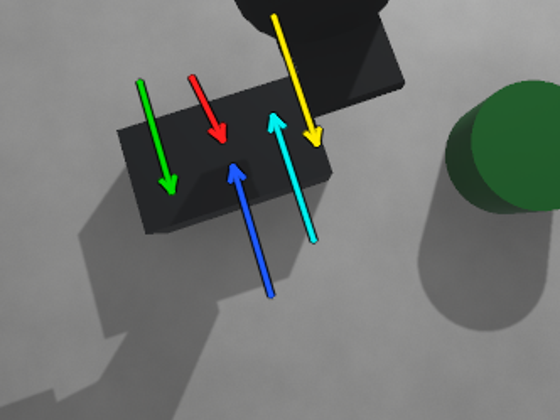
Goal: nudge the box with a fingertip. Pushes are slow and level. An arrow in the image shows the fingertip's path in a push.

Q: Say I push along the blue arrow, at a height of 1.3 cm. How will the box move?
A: It slides along with almost no turn.
